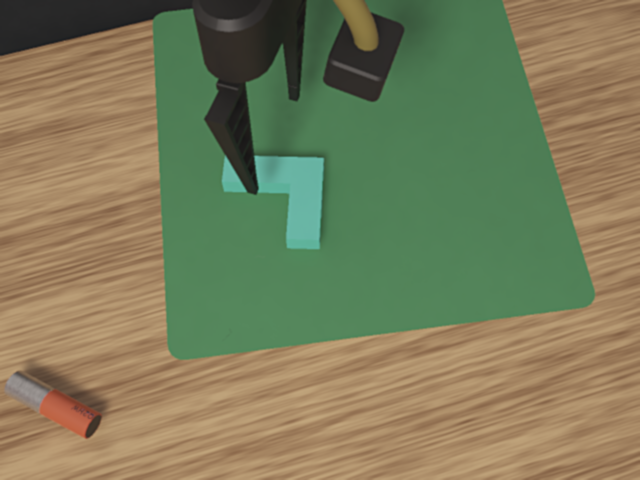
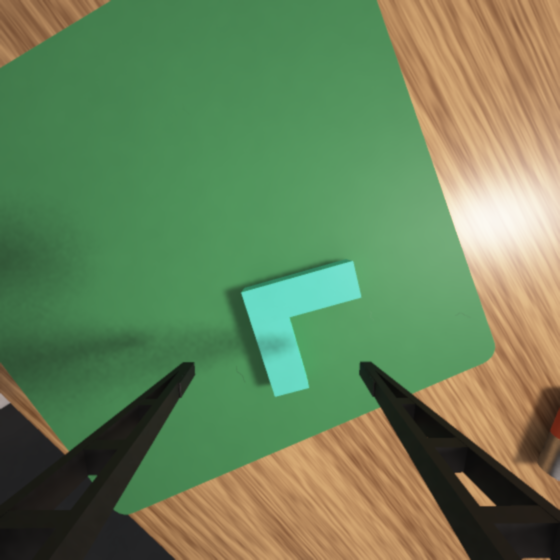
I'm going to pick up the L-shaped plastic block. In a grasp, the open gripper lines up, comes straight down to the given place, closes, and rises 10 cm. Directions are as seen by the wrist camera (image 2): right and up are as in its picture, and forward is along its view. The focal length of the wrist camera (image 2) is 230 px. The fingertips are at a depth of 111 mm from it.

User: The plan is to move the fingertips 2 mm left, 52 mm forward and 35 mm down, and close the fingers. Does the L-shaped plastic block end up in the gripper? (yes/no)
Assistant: no
